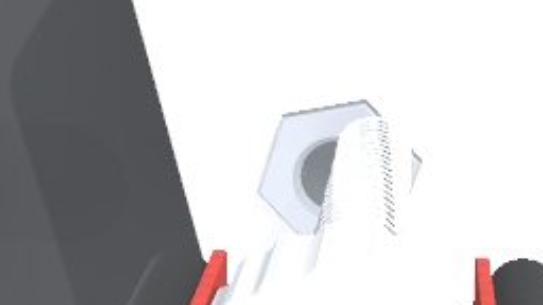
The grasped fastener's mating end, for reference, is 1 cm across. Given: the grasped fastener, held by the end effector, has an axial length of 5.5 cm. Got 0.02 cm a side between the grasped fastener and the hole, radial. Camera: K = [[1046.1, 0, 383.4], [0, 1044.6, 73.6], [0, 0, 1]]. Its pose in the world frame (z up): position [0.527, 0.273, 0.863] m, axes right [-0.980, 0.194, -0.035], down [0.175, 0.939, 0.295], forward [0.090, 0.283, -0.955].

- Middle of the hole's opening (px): [338, 179]
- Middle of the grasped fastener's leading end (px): [374, 150]
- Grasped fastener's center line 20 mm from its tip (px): [364, 216]
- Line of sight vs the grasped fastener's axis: 21 degrees
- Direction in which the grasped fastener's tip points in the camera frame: [0.05, -0.29, 0.96]
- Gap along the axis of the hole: 3.0 mm
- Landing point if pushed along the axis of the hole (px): [375, 142]
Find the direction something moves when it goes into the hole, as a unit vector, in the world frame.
[0.00, 0.00, -1.00]
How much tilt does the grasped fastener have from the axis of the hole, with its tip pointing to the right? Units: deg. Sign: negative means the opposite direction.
1
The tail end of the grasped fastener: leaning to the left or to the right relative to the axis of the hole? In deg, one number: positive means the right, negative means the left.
-1
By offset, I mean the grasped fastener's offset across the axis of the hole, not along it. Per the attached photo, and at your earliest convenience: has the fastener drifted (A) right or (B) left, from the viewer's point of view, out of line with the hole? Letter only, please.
A
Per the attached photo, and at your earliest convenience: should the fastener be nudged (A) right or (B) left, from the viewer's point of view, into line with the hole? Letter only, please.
B
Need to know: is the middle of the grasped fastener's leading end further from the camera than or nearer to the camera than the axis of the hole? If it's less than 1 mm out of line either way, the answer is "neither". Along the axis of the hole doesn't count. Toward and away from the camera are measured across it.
Nearer
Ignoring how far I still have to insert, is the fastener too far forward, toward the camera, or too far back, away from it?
It's too far forward.
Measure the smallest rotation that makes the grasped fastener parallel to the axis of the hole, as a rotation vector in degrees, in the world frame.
[0, -1, 0]
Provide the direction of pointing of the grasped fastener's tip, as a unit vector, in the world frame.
[-0.01, 0.01, -1.00]
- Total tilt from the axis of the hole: 1 degree
